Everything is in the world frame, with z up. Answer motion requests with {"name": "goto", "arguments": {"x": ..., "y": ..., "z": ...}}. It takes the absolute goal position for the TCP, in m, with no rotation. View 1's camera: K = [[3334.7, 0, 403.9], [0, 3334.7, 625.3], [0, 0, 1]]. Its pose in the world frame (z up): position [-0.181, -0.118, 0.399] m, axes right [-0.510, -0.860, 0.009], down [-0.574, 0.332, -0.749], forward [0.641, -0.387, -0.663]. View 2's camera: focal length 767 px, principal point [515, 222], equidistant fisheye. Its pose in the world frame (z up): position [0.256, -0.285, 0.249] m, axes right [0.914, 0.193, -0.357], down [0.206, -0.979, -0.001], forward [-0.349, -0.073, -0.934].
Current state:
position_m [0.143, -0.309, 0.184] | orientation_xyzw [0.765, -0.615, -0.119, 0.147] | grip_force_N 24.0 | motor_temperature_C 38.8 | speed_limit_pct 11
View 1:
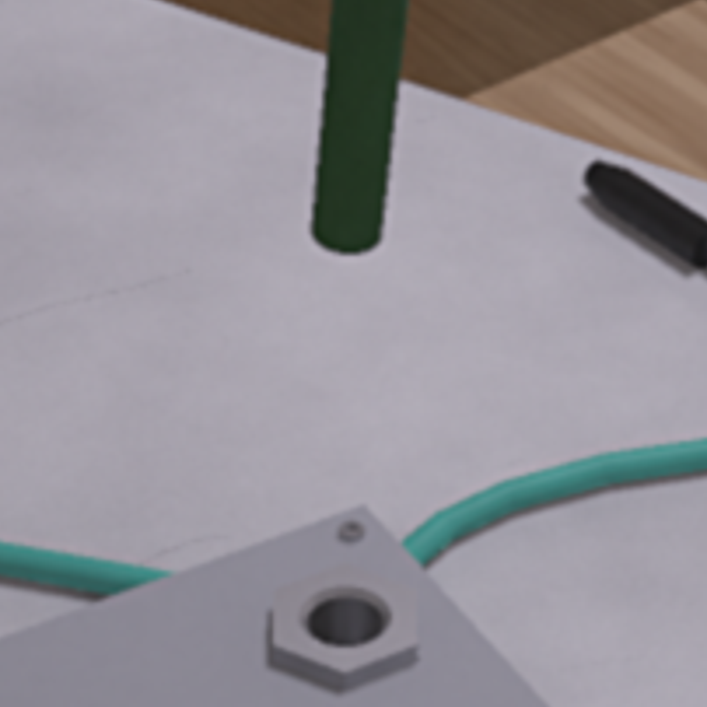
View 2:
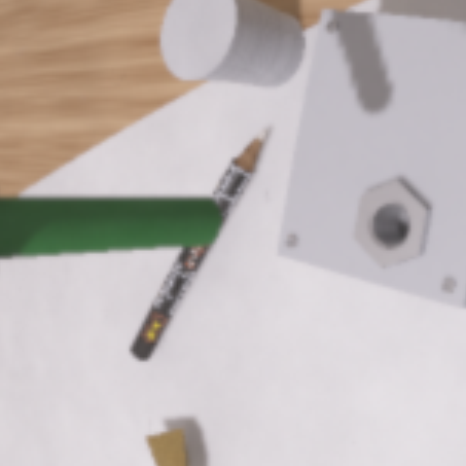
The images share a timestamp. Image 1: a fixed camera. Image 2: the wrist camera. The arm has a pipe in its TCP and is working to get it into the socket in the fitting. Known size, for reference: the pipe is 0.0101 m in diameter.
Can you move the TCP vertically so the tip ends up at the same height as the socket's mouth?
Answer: {"name": "goto", "arguments": {"x": 0.143, "y": -0.309, "z": 0.112}}
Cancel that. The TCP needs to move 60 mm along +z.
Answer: {"name": "goto", "arguments": {"x": 0.143, "y": -0.309, "z": 0.244}}
